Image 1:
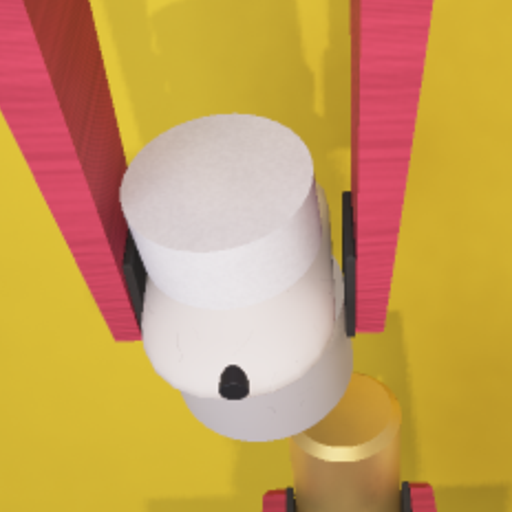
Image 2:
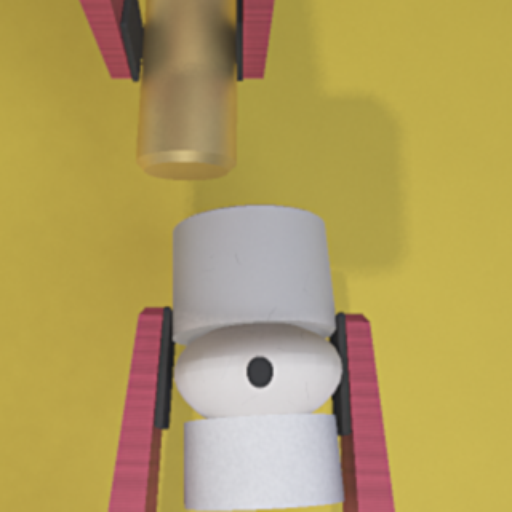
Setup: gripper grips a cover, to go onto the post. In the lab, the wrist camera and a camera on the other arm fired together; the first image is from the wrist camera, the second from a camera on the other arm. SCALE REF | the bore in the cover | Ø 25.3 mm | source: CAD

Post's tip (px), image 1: [342, 408]
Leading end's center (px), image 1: [265, 363]
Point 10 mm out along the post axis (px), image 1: [340, 376]
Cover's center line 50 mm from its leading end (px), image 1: [219, 188]
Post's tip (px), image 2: [186, 171]
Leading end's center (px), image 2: [248, 229]
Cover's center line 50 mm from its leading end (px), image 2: [263, 489]
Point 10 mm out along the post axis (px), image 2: [184, 214]
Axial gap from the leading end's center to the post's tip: 13.3 mm
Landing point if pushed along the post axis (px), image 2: [248, 173]
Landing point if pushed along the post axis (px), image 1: [271, 406]
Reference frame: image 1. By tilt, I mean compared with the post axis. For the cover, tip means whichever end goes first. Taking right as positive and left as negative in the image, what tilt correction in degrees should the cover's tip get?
-3°
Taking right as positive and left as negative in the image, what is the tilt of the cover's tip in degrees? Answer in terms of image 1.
3°
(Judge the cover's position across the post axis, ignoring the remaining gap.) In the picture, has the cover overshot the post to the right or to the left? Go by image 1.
It has overshot to the left.
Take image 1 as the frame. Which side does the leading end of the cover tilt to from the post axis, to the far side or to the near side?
Far side
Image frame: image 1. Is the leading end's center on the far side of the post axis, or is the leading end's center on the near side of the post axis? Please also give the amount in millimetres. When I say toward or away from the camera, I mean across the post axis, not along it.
Far side, 2.3 mm
